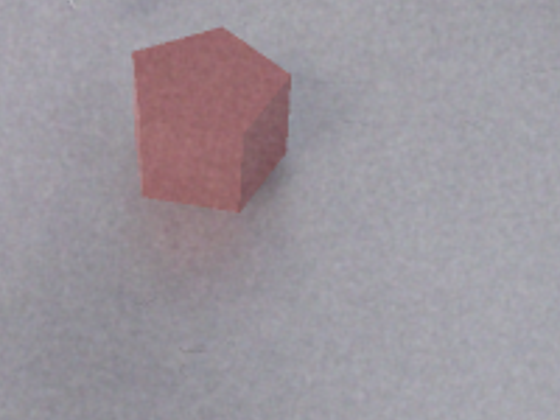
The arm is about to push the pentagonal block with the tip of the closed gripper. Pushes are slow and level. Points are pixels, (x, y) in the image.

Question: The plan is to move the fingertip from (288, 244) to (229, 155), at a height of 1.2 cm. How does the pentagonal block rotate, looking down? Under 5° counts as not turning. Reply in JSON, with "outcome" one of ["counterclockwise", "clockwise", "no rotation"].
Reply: {"outcome": "no rotation"}
